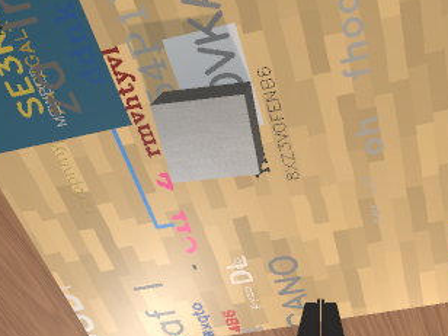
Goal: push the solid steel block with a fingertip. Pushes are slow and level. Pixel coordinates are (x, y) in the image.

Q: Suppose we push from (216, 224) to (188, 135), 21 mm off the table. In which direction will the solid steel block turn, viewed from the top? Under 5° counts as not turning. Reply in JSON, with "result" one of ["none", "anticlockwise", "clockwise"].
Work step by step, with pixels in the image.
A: In the image, it goes mostly up.
The center of mass is at (211, 132). Projected to the push's height, it's at (208, 137).
The push's line passes left of the center of mass.
Pushing up, left of the center of mass, turns it clockwise.
Answer: {"result": "clockwise"}
